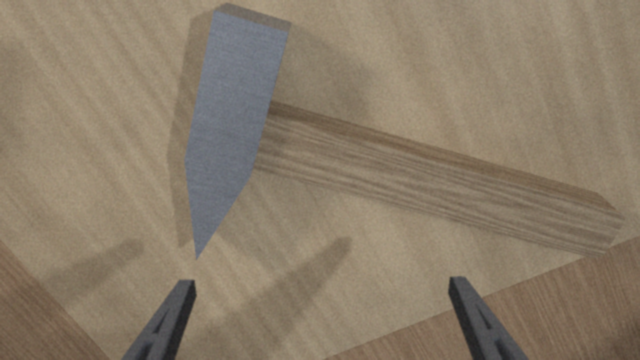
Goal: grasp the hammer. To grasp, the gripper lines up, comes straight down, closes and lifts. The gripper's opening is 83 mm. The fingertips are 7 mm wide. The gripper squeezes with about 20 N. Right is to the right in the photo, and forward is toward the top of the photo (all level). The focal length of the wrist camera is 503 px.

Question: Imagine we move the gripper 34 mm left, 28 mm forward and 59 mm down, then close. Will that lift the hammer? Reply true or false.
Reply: false
